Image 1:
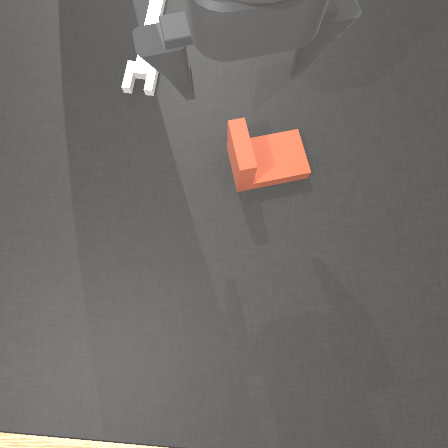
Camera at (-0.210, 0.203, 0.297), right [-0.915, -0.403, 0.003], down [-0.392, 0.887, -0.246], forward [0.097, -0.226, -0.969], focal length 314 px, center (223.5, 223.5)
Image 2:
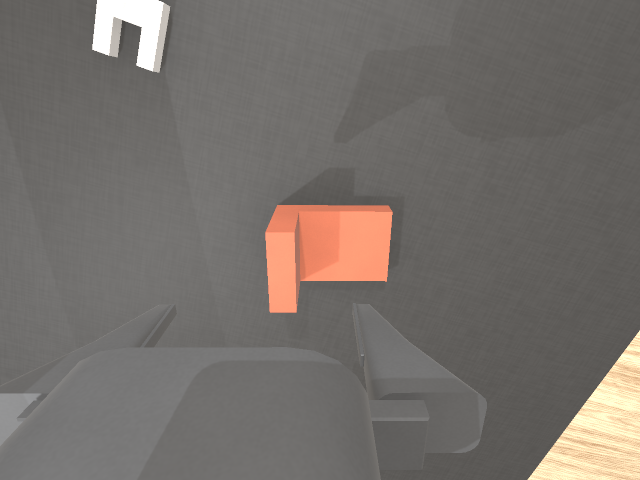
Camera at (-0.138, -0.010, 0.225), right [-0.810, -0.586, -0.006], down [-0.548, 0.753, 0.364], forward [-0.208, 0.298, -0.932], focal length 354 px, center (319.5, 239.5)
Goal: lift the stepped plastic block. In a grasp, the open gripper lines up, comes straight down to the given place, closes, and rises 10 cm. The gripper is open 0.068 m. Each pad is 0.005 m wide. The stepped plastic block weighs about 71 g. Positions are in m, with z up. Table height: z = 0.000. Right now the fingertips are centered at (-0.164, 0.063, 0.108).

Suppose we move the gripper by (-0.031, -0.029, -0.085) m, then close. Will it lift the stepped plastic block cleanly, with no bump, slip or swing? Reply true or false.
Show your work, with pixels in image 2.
Open fingertips: (299, 224) and (412, 224)
Their height above the table: 0.023 m
Way in: a finger hits the stepped plastic block at (294, 246).
Answer: false
